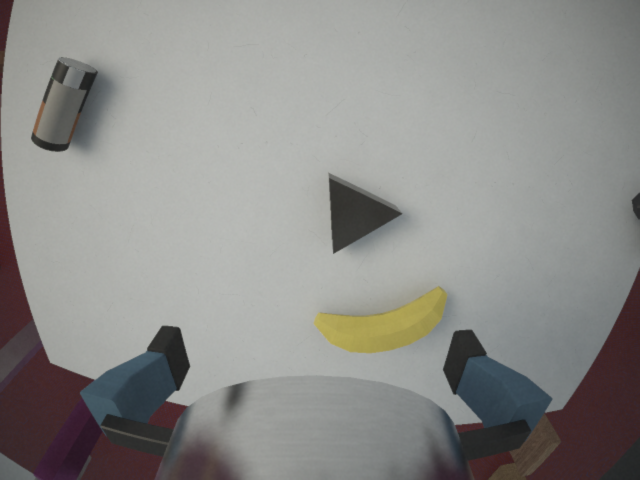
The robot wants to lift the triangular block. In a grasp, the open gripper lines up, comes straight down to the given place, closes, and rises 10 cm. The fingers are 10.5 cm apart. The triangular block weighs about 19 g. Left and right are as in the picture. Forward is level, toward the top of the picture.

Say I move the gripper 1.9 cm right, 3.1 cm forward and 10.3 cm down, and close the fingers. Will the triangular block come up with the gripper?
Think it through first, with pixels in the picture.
Open fingertips: (265, 204) and (426, 208)
Their height above the table: 0.6 cm
Way in: clear.
The fingers overlap it by 1.4 cm from their tips.
Width at the pads: 4.4 cm
Once gripped, the pads press on it head-on.
Weight: about 19 g
Center of mass: (353, 211), 0.7 cm horizontally from the middle of where it's gripped
The pads can hold that.
Answer: Yes.
